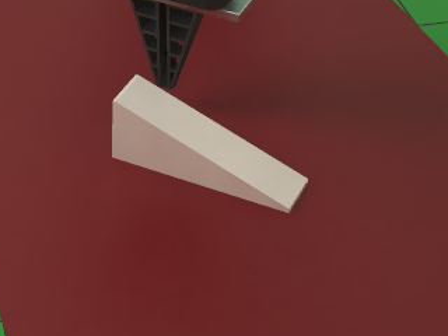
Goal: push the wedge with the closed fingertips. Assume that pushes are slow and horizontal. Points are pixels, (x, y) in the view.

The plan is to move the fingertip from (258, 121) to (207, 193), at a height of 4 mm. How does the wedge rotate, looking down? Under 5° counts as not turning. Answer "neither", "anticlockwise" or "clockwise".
clockwise
